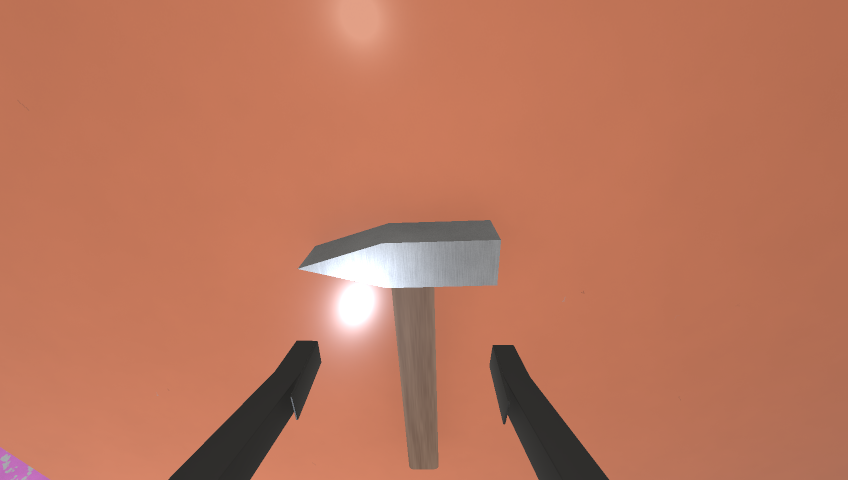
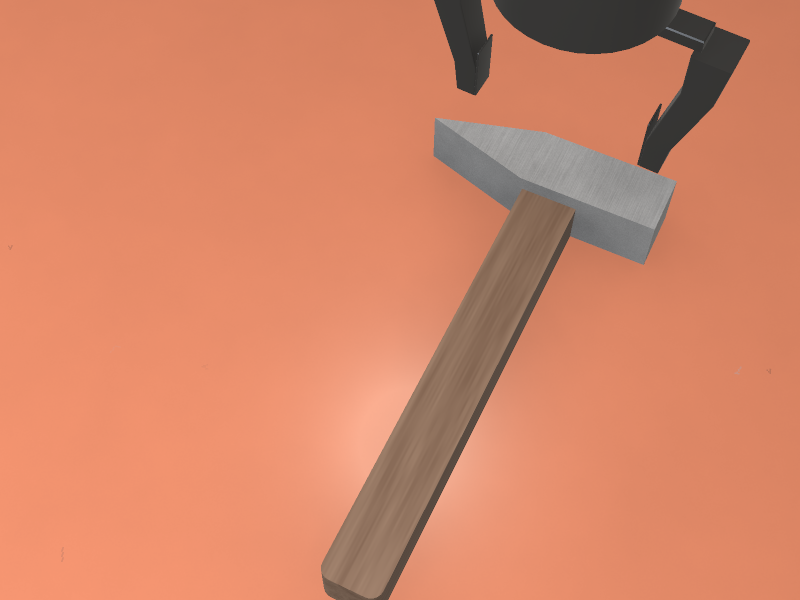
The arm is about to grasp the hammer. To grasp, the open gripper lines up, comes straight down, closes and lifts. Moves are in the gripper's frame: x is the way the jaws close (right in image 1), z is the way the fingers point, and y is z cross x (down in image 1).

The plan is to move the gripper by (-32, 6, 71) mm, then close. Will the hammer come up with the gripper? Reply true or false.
false

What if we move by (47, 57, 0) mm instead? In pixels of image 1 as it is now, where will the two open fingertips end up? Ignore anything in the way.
(421, 432) and (565, 435)

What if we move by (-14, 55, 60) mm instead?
(337, 343) and (445, 345)

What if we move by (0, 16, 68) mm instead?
(355, 291) and (468, 293)

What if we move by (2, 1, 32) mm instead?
(342, 308) and (482, 312)
